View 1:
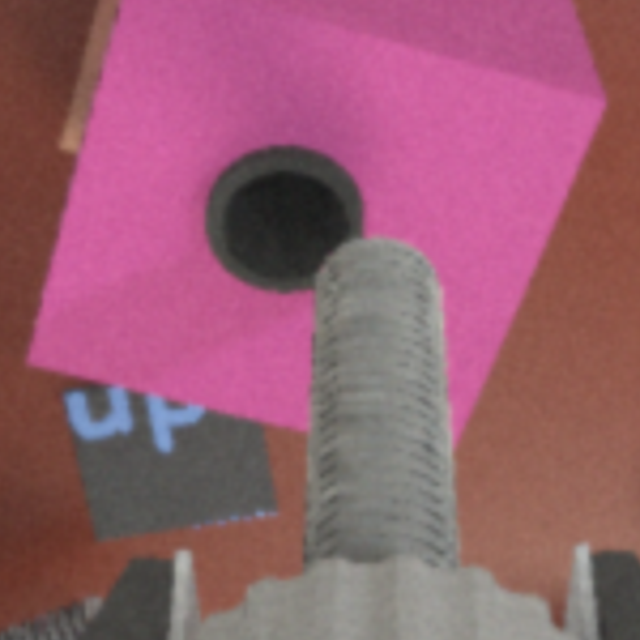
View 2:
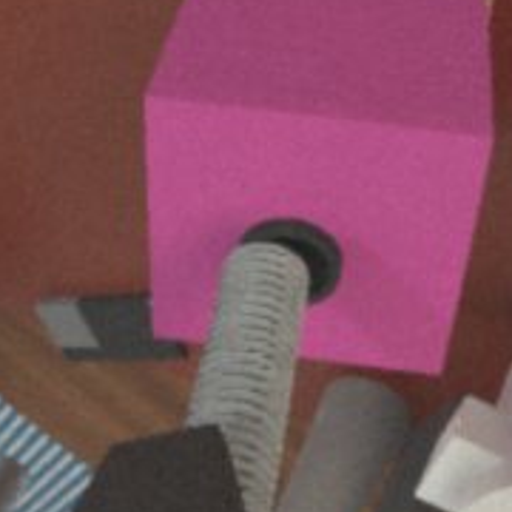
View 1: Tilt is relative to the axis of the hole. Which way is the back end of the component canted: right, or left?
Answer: It's canted left.
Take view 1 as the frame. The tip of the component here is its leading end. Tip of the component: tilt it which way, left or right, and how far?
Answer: 2° to the left
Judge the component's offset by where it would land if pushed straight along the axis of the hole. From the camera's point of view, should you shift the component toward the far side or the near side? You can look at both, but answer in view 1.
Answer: The near side
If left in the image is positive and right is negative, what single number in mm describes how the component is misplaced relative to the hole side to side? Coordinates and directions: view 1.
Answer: -8.7 mm
